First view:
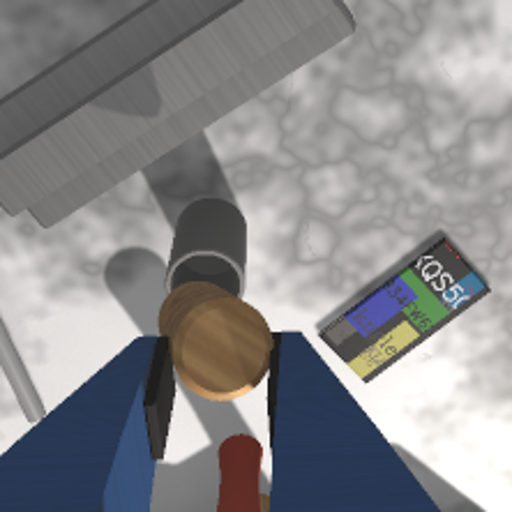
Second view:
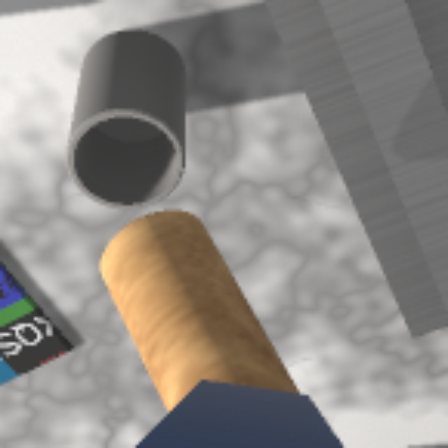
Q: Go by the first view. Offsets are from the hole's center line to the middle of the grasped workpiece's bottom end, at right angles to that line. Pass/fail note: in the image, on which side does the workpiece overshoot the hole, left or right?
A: Left

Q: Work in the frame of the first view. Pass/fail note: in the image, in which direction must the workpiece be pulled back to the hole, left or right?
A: Right

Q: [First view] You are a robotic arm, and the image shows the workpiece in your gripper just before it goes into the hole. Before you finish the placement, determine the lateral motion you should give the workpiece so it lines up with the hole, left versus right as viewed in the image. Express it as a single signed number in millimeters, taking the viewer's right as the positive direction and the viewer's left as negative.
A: +1.0 mm

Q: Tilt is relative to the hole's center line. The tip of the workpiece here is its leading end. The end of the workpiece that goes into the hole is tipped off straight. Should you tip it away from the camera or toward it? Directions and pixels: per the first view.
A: toward

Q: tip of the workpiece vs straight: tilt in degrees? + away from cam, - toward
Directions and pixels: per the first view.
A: +26°

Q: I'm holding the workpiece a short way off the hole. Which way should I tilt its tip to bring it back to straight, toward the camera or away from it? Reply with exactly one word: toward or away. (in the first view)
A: toward

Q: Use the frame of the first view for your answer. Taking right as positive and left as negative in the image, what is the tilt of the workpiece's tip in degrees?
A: -6°

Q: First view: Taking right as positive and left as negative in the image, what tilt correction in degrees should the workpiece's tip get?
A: 6°

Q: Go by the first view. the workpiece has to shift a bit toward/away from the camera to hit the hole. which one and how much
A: away, 4.6 mm
